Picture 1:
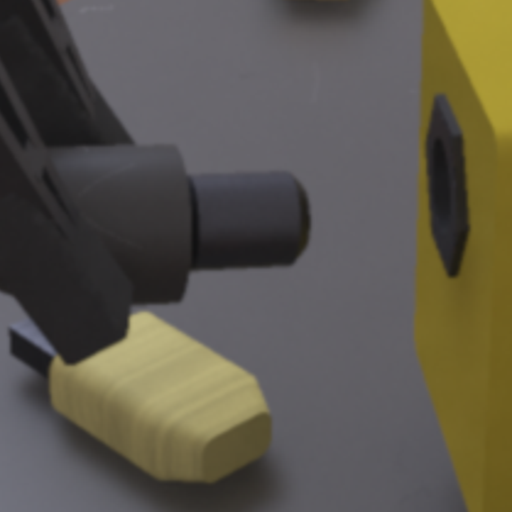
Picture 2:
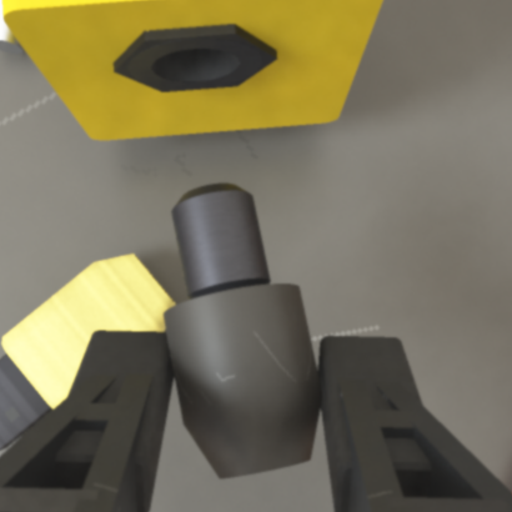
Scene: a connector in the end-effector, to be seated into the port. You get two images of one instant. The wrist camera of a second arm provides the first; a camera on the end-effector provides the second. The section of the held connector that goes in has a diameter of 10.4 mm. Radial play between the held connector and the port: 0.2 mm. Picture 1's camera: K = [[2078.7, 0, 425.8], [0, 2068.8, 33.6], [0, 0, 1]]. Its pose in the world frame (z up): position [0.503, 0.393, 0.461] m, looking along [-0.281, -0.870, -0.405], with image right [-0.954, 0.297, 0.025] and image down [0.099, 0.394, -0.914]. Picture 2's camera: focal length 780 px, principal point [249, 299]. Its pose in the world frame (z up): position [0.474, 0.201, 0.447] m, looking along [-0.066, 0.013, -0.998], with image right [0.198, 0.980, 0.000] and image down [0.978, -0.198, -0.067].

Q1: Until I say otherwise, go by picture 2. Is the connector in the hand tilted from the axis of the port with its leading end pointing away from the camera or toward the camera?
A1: away
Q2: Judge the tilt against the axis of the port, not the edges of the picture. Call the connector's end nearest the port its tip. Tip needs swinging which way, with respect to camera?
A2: Toward the camera.
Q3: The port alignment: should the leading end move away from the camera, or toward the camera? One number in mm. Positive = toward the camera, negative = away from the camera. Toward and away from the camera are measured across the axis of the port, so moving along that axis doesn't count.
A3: 2.6
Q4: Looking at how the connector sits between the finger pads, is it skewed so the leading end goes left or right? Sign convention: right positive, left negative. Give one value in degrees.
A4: -13
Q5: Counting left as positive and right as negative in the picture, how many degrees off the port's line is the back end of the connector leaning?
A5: -7°
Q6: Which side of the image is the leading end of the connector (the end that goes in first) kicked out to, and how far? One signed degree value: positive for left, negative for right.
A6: 7°
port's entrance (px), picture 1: [441, 185]
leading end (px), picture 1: [301, 217]
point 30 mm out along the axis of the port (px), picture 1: [166, 203]
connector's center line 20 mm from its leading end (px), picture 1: [118, 225]
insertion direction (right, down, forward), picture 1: [0.98, -0.05, 0.18]
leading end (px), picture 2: [210, 193]
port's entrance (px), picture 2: [195, 65]
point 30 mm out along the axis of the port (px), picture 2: [214, 308]
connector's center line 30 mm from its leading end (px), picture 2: [257, 432]
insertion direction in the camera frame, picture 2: [-0.08, -0.99, 0.07]
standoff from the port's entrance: 15.5 mm
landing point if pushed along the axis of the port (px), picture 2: [200, 73]
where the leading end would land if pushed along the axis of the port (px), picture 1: [441, 208]
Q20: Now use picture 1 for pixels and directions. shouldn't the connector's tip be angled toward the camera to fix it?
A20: yes
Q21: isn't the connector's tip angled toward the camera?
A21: no
